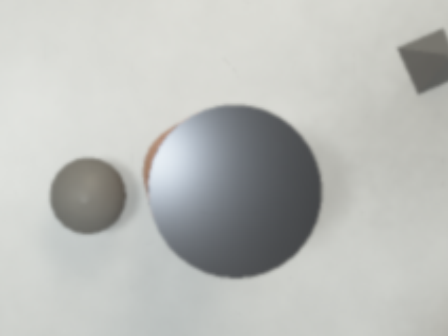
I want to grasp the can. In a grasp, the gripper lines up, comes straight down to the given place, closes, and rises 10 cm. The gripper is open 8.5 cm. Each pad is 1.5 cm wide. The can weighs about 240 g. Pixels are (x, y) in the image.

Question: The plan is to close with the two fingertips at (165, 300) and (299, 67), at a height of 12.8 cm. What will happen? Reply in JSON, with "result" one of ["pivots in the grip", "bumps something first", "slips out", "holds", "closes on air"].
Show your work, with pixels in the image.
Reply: Way in: clear.
The fingers overlap it by 0.6 cm from their tips.
Width at the pads: 5.2 cm
Once gripped, the pads press on it head-on.
Weight: about 240 g
Center of mass: (206, 178), 0.1 cm horizontally from the middle of where it's gripped
The pads can hold that.
Answer: {"result": "holds"}
